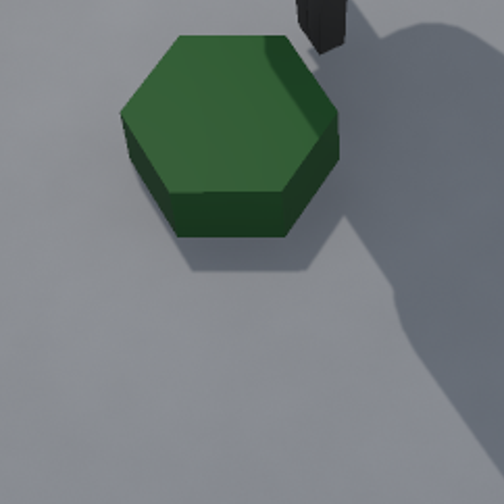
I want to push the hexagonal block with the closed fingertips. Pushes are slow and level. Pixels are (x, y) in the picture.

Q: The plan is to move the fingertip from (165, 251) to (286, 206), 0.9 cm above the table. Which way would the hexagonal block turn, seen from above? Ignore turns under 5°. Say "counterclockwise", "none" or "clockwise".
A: counterclockwise
